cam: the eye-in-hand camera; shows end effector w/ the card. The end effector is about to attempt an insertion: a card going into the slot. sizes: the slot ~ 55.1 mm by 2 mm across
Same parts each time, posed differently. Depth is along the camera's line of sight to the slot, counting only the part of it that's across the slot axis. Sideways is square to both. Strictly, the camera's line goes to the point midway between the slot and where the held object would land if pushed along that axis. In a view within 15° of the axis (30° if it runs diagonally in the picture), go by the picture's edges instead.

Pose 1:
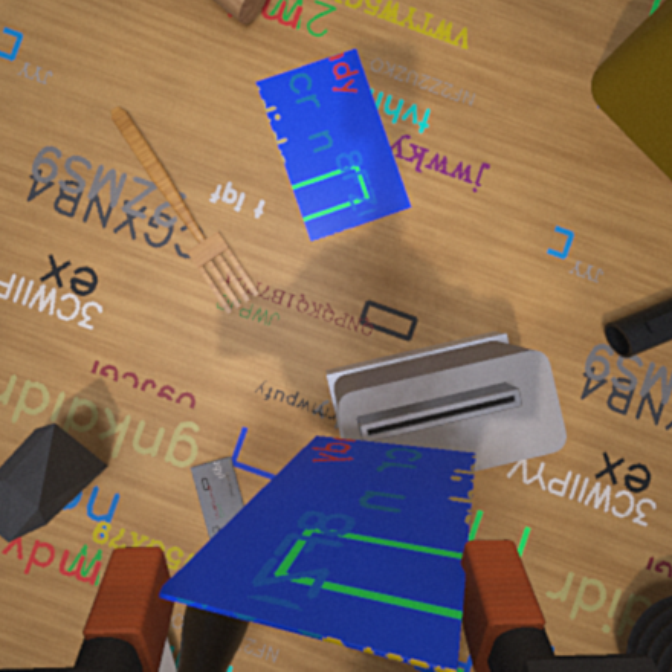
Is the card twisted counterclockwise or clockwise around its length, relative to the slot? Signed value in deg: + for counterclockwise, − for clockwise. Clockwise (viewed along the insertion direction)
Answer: -12
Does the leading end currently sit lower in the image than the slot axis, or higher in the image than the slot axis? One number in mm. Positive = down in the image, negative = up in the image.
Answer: 6.5
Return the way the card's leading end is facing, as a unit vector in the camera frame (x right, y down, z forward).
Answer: [0.34, -0.05, 0.94]

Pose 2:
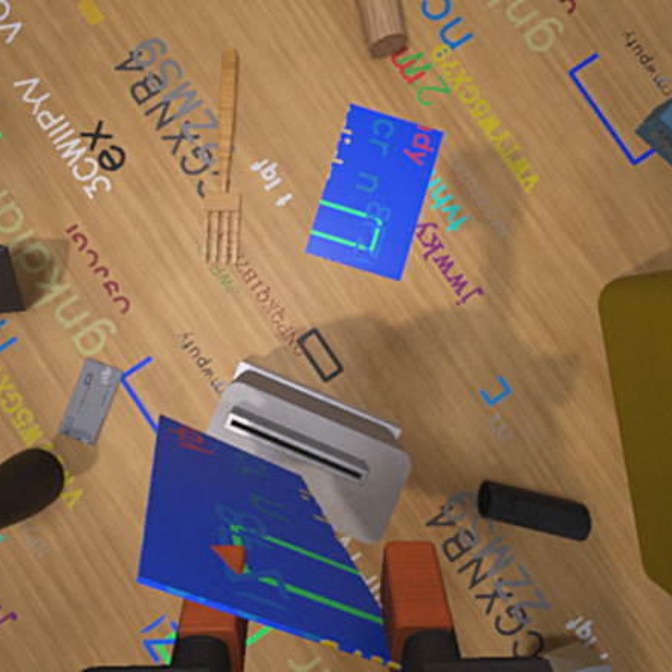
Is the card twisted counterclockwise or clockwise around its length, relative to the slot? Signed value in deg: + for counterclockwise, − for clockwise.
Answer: -5
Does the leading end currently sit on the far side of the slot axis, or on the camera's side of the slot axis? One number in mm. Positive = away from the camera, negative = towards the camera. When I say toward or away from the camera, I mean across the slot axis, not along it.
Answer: -2.5
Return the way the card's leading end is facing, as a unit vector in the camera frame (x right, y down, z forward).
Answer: [-0.28, -0.03, 0.96]

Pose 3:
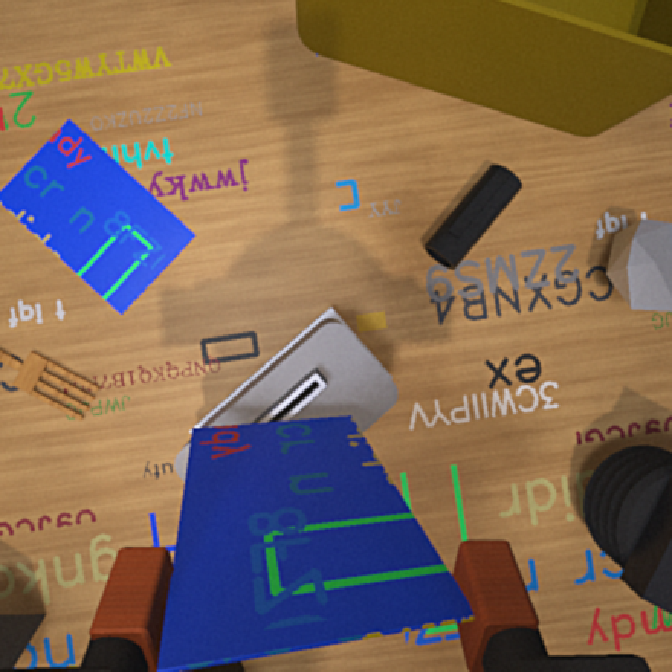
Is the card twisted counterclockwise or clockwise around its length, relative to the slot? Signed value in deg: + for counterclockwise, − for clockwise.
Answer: -40
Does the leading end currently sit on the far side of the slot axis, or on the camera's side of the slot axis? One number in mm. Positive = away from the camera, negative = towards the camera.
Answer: -7.9
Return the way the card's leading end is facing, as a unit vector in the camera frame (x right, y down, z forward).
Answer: [-0.19, -0.15, 0.97]

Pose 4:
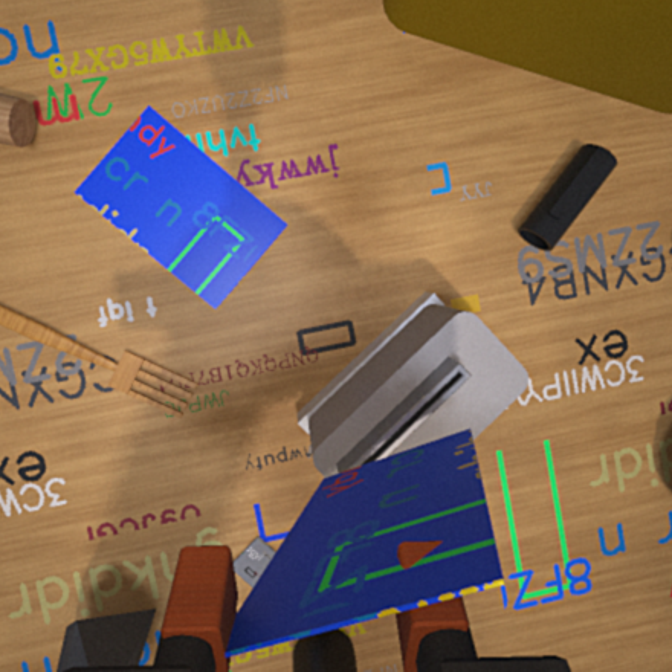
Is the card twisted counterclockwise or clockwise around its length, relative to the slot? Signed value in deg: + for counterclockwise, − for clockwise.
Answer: -20
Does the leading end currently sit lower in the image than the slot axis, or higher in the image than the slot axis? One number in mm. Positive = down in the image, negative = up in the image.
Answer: 7.0
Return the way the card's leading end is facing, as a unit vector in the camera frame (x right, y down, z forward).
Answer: [0.25, 0.02, 0.97]

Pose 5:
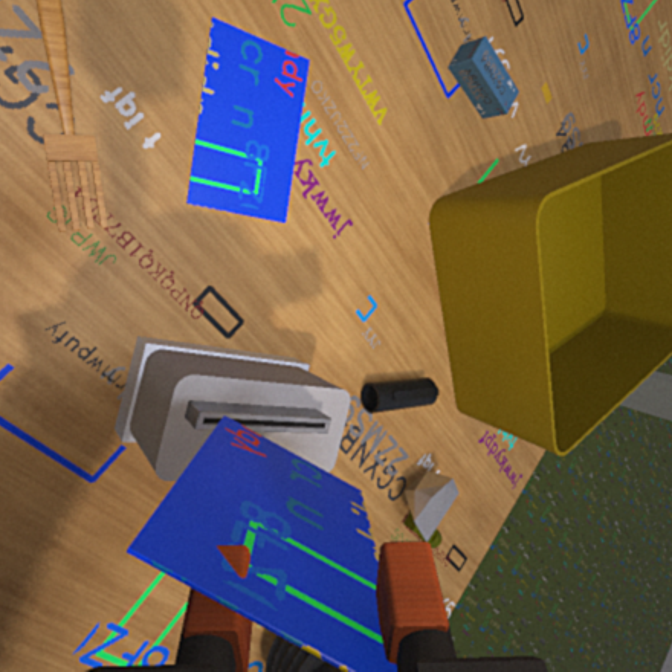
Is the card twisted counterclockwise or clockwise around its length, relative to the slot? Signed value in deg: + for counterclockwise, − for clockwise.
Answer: -15
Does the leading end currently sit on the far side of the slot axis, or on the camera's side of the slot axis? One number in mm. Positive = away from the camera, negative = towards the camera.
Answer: -1.7
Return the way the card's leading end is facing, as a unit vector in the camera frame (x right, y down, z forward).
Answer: [-0.02, 0.02, 1.00]

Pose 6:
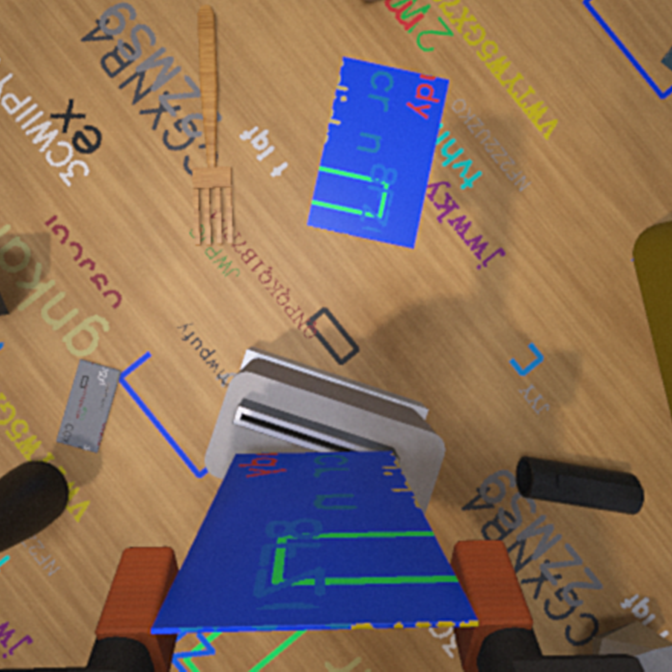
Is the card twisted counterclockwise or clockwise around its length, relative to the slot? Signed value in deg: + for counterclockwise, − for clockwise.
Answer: 19
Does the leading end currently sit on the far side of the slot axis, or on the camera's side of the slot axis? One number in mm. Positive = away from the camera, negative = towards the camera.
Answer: 3.7
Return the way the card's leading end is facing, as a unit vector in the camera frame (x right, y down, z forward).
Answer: [-0.02, 0.02, 1.00]

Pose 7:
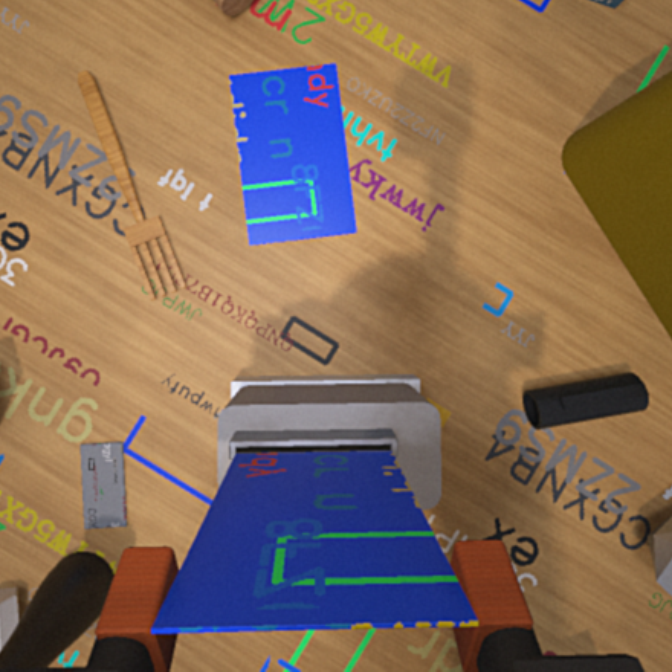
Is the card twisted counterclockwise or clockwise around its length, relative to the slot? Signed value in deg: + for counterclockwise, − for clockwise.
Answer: 0
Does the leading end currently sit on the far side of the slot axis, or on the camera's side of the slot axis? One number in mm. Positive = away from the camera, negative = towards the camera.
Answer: 0.0
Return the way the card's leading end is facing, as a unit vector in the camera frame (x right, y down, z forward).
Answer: [-0.02, 0.02, 1.00]

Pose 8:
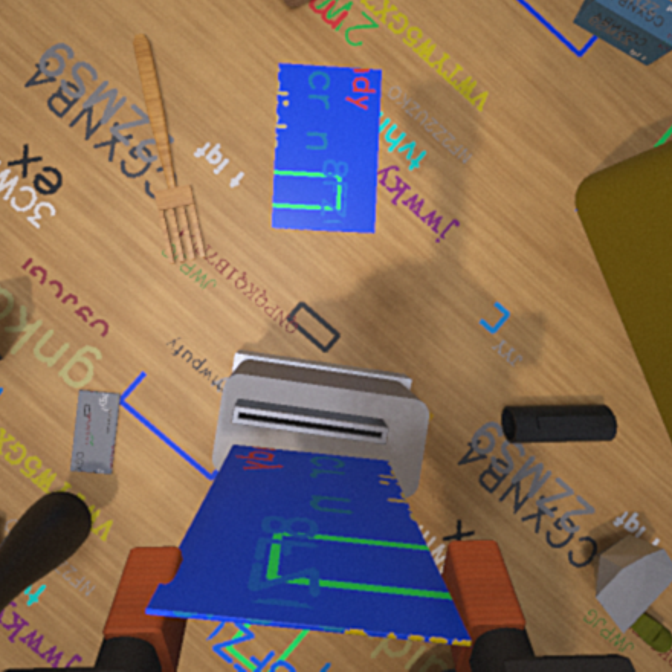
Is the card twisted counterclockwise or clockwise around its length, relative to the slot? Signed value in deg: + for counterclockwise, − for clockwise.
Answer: 2
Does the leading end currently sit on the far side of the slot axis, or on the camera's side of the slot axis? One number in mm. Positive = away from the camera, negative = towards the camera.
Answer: 4.7
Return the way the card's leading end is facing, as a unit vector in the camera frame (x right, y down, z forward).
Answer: [-0.02, 0.02, 1.00]
